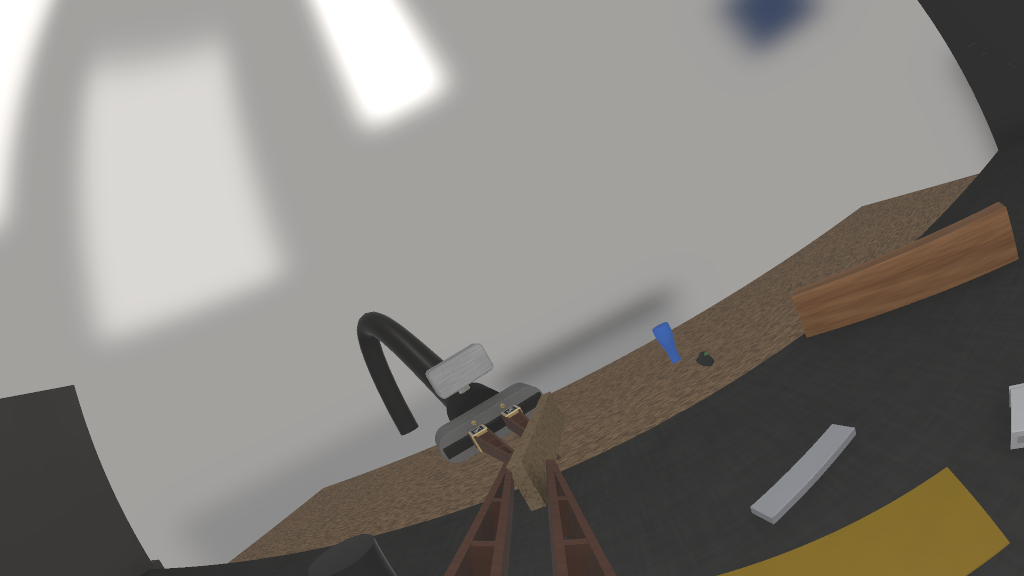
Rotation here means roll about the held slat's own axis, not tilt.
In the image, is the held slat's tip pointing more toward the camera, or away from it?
away
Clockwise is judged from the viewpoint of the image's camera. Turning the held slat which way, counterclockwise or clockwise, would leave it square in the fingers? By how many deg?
25.9° clockwise
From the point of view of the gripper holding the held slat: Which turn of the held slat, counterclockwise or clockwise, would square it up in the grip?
clockwise
